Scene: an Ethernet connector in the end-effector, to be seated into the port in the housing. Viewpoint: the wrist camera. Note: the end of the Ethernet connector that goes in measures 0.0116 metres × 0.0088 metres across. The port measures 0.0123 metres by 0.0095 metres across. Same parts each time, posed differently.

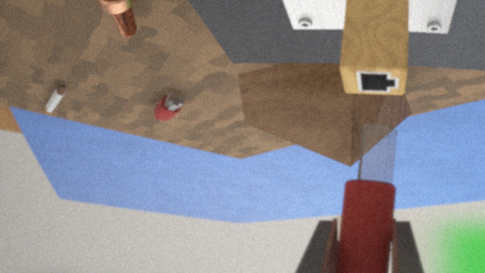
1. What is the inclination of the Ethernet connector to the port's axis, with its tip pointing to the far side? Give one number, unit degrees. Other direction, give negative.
0.2

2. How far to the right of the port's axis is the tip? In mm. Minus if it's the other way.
1

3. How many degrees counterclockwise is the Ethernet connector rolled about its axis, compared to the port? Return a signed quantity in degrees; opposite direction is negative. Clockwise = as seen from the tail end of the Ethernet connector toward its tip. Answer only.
0.0

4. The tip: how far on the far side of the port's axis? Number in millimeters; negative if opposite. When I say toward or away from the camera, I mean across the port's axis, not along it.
-1

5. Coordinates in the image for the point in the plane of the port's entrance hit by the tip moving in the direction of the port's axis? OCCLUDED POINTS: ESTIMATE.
(378,81)

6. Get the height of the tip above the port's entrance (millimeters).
14

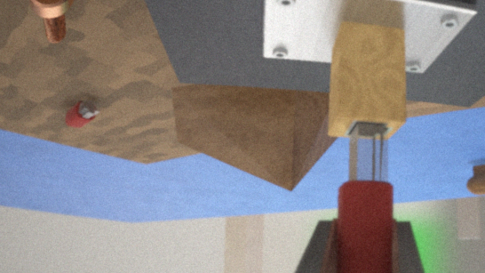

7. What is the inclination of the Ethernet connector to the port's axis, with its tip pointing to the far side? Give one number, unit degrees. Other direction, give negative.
0.0

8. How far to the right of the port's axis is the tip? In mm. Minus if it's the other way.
0

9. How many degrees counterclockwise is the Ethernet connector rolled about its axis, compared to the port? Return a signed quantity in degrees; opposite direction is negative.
0.0

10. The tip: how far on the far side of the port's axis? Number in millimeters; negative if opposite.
0

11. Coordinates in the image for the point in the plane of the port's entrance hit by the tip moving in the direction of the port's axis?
(365,129)

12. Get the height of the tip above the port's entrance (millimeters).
0
